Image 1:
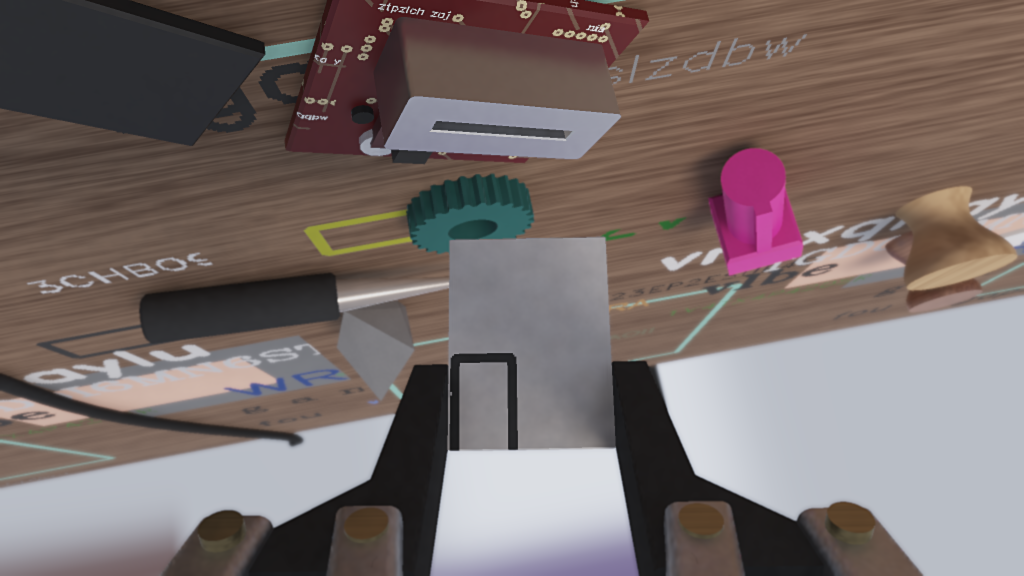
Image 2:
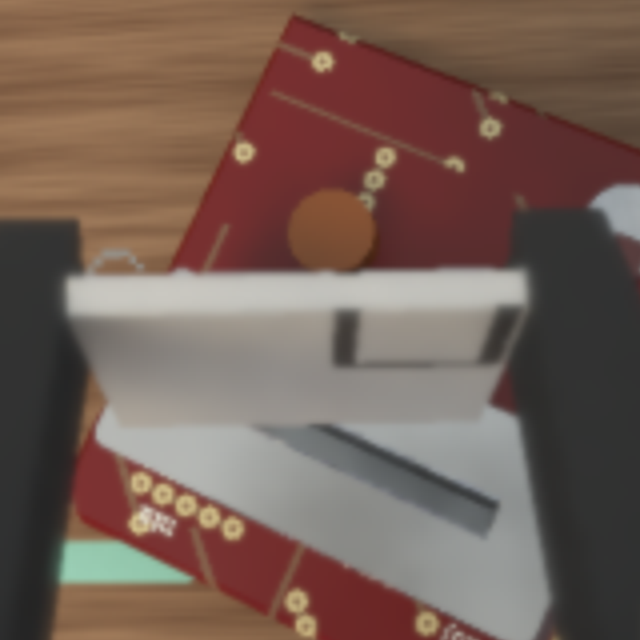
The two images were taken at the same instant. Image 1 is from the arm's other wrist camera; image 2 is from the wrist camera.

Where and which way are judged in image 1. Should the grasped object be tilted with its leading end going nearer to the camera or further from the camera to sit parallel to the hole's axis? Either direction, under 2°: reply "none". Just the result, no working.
none

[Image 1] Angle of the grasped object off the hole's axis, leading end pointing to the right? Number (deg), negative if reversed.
+10

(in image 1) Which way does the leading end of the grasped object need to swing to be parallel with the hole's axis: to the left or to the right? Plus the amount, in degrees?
Left, 10°

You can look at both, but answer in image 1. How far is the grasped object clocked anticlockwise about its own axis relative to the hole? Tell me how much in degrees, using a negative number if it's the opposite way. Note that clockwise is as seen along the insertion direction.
+27

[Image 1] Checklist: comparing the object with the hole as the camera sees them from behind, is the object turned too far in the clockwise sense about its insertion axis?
No

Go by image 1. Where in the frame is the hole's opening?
(505, 131)

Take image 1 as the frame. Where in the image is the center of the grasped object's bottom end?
(527, 240)

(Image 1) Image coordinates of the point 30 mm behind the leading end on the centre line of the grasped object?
(531, 436)

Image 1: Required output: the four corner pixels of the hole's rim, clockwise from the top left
(437, 121), (573, 131), (565, 140), (431, 131)

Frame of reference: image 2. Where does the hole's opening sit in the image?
(342, 449)

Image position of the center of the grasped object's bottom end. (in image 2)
(299, 409)

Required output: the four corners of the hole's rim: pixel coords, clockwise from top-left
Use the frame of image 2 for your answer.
(209, 367), (498, 501), (484, 535), (194, 399)

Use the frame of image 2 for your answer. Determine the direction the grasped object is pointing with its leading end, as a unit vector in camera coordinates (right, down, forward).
[0.03, 0.38, 0.93]

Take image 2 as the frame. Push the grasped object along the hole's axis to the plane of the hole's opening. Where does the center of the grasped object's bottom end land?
(343, 449)

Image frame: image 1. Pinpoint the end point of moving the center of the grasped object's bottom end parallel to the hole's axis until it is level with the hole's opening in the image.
(504, 131)
